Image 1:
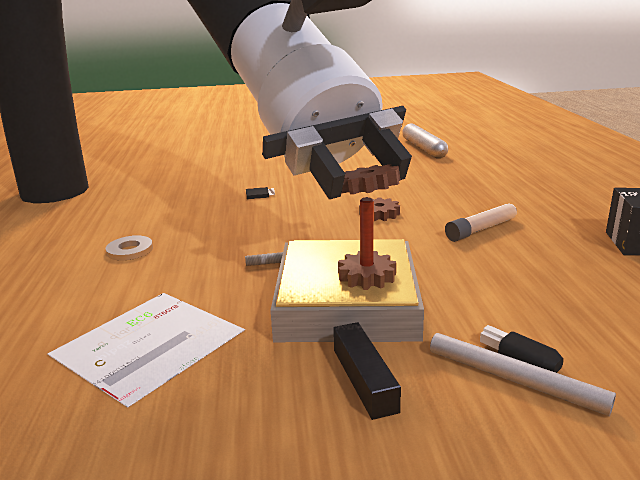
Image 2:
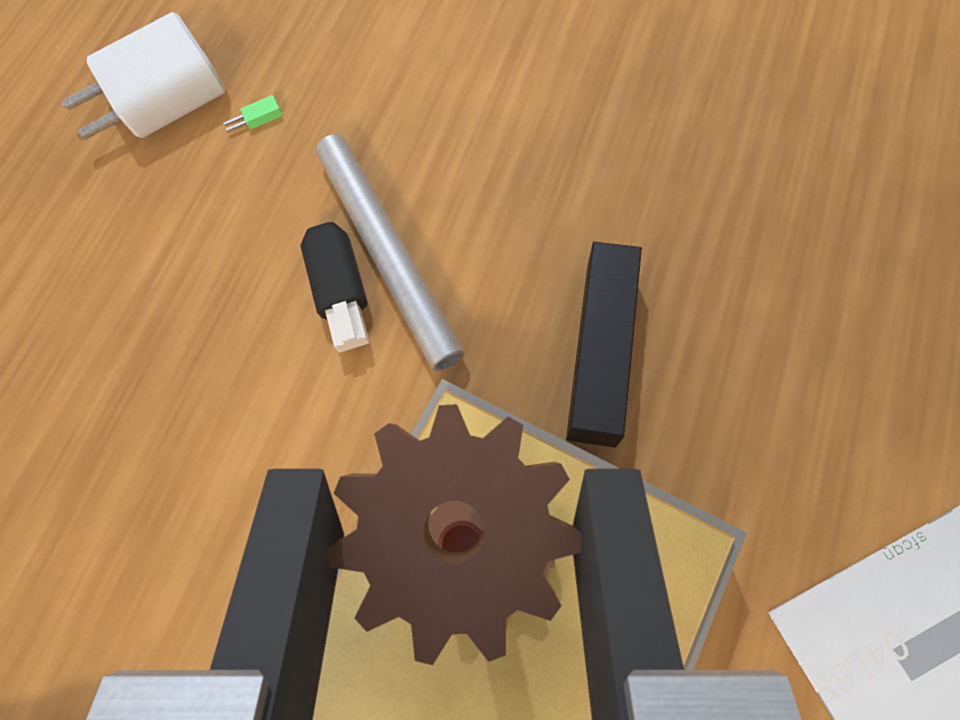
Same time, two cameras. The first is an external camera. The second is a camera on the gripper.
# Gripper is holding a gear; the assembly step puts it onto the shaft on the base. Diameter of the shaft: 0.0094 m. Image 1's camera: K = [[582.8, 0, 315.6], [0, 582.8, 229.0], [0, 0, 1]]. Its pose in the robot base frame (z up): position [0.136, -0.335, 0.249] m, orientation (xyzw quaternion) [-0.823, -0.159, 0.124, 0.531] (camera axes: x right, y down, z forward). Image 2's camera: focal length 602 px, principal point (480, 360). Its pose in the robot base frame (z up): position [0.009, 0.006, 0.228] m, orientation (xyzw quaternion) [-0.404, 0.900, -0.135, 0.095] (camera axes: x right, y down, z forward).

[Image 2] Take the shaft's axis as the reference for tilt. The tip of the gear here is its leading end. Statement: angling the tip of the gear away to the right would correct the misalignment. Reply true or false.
true
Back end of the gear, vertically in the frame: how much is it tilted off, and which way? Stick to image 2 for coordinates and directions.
11°, down
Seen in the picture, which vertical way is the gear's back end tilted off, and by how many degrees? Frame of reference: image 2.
Down, 11°
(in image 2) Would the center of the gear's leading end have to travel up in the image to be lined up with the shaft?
No
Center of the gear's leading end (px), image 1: (369, 186)
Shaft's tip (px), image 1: (366, 199)
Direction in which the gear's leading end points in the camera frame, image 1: [0.17, 0.95, 0.26]
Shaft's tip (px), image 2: (461, 545)
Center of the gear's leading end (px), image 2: (456, 523)
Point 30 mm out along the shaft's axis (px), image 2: (442, 539)
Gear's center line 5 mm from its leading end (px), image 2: (455, 527)
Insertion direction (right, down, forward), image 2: [0.06, 0.32, 0.95]
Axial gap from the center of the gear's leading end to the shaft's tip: 0.0104 m
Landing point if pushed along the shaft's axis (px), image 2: (461, 527)
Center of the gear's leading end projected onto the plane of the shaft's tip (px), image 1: (369, 200)
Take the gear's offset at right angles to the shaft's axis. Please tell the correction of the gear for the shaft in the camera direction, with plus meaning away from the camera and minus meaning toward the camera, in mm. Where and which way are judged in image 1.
+2.9 mm
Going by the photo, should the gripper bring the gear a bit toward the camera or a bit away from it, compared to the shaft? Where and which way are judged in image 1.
A bit away from the camera, 2.9 mm.
